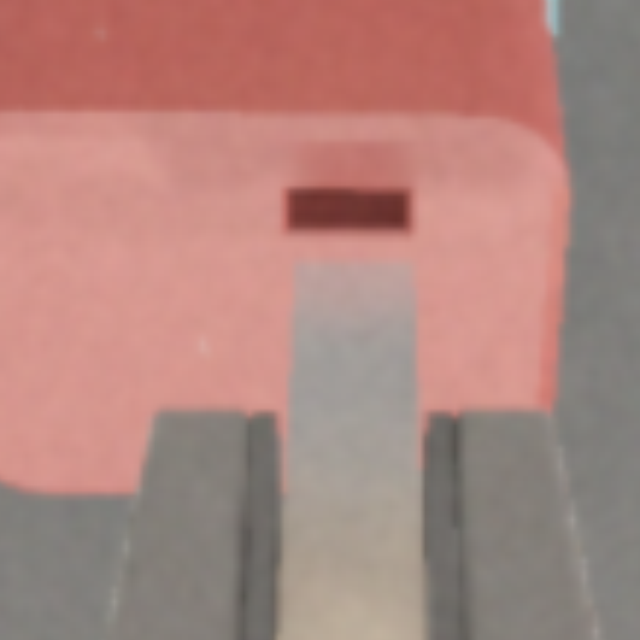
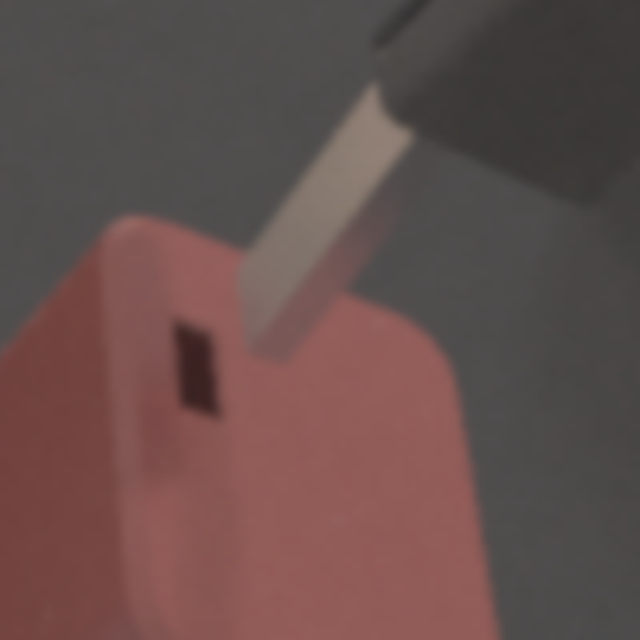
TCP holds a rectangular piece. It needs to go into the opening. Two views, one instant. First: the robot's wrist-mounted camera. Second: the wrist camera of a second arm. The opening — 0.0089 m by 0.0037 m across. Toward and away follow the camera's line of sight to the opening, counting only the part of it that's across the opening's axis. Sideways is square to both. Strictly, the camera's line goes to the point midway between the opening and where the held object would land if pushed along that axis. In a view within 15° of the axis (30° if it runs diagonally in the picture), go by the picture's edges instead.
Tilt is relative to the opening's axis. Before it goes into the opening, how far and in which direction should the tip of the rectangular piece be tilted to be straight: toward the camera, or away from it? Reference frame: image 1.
6° toward the camera

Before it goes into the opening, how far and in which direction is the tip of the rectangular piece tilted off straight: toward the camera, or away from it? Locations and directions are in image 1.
6° away from the camera

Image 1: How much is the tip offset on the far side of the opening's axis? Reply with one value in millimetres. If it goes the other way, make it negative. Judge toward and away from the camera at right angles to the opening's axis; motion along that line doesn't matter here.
1

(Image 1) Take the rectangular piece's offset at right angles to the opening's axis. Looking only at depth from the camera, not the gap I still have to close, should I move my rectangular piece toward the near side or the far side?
Toward the near side.
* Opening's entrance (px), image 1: [347, 213]
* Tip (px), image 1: [354, 281]
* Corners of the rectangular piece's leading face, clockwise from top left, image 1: [294, 260], [414, 260], [413, 302], [294, 301]
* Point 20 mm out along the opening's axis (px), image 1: [345, 379]
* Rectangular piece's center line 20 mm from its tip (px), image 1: [353, 432]
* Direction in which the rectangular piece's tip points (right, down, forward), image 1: [0.00, -0.55, 0.83]
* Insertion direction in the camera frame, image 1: [0.00, -0.63, 0.77]
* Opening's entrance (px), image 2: [199, 368]
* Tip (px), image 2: [260, 317]
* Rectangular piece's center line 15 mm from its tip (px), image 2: [356, 191]
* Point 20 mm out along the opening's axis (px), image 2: [347, 210]
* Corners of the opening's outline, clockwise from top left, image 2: [175, 318], [214, 333], [223, 418], [183, 404]
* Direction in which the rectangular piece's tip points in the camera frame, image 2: [-0.49, 0.55, 0.68]
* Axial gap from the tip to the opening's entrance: 7 mm
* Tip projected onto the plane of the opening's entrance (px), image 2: [213, 368]
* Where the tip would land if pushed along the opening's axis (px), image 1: [354, 228]

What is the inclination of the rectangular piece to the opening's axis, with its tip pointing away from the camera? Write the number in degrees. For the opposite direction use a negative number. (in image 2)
3

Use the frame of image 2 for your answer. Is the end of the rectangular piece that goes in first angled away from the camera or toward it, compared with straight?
away
